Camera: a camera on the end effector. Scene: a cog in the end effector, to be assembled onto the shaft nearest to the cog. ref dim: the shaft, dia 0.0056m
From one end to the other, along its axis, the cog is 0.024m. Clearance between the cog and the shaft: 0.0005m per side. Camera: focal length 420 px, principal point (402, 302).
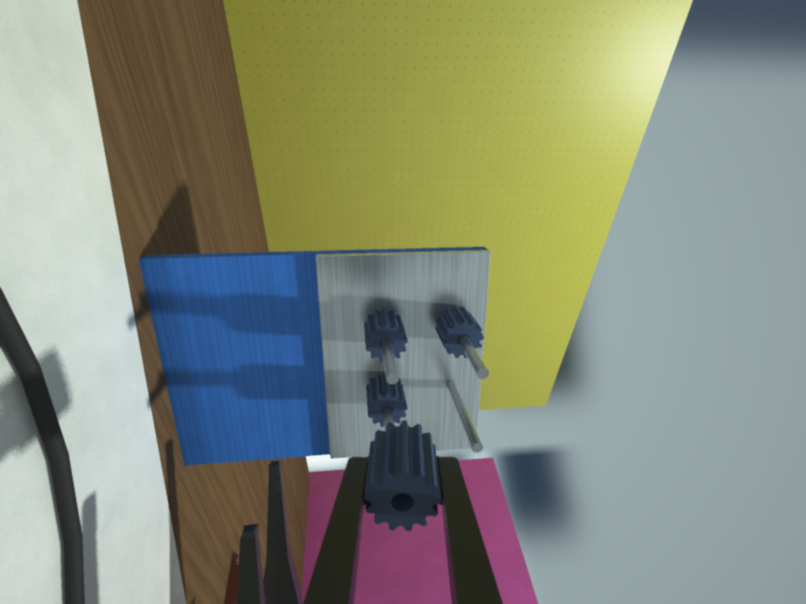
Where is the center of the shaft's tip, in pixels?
(392, 378)
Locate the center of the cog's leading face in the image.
(402, 447)
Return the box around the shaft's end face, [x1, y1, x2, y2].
[386, 373, 398, 384]
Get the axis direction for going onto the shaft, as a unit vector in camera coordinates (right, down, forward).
[-0.11, -0.34, 0.93]
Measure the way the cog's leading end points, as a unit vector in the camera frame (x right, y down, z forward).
[0.00, -0.34, 0.94]
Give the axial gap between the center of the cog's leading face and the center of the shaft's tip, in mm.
45
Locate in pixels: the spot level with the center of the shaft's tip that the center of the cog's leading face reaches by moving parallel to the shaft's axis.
(391, 380)
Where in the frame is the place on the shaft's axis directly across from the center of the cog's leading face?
(404, 445)
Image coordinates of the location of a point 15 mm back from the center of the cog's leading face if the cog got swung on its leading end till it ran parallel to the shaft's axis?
(407, 480)
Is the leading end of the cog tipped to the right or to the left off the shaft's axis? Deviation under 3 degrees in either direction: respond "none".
right
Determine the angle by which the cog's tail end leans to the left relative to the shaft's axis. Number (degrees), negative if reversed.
6
